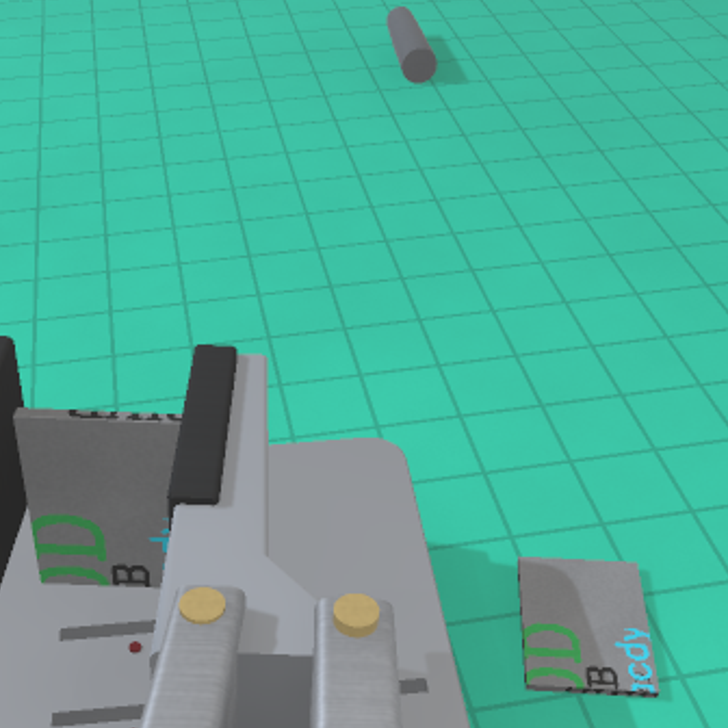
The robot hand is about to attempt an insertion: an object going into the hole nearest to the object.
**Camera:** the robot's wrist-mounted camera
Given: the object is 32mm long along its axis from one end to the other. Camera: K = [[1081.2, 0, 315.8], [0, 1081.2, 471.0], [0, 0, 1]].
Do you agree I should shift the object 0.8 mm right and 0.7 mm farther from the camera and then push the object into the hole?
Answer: No. Swing the object's upper end 4 degrees left and 3 degrees closer to the camera, pivoting on its lower end. Roll it 6 degrees counterclockwise, as seen from its upper end. Then make that move, and push it straight in.

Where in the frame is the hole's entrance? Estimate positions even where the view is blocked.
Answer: (135, 627)

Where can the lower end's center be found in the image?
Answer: (120, 582)

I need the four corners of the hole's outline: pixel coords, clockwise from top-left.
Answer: (60, 628), (211, 614), (211, 627), (59, 641)

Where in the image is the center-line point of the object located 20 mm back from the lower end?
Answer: (110, 482)

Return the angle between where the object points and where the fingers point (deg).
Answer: 90

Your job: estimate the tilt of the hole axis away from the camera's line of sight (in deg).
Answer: 40

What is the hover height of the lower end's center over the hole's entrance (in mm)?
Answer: 12.2

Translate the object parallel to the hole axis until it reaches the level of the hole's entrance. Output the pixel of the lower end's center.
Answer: (131, 632)

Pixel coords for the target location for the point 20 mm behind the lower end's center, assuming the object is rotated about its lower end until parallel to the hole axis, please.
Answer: (100, 489)
